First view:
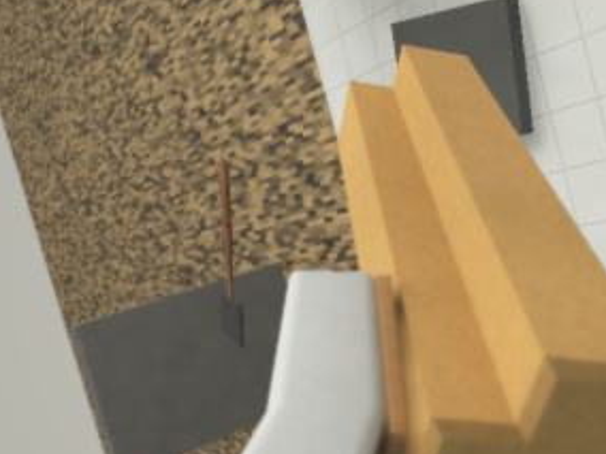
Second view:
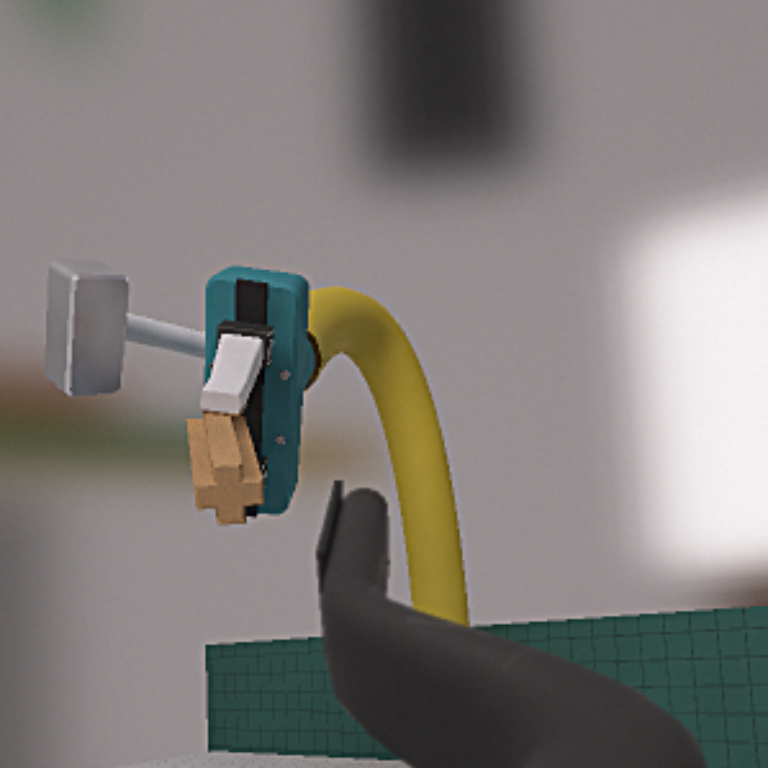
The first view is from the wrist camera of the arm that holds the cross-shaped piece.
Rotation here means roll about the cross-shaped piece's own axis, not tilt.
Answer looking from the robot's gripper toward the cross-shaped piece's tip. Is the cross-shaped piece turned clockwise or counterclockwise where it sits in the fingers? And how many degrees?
6° clockwise
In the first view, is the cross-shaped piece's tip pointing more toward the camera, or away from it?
Away
